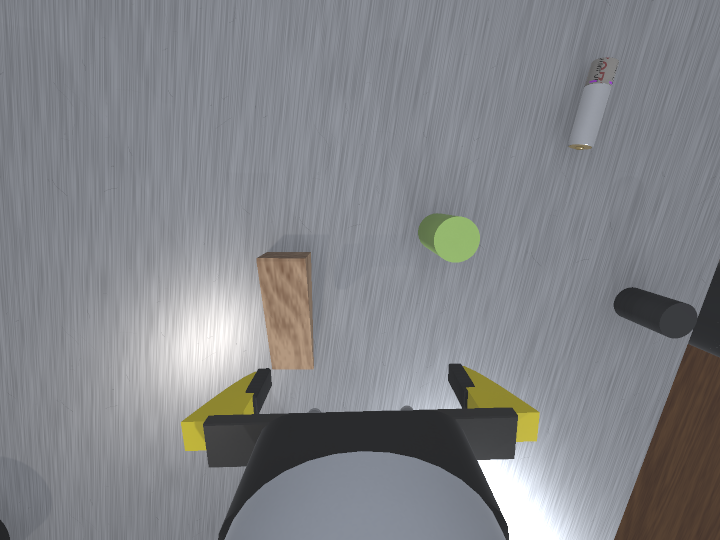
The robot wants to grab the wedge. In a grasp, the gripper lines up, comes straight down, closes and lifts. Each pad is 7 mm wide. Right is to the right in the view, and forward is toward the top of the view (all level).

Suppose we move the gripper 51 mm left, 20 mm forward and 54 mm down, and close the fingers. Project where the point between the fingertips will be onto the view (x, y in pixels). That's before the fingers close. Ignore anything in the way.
[282, 305]

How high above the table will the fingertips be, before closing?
17 mm

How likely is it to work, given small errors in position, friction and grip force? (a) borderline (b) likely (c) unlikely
a

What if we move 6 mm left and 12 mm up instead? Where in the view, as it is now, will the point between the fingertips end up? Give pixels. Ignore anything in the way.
[347, 387]

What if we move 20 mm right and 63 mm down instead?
[387, 329]

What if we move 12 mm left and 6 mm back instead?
[336, 385]

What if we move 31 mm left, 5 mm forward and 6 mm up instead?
[297, 372]
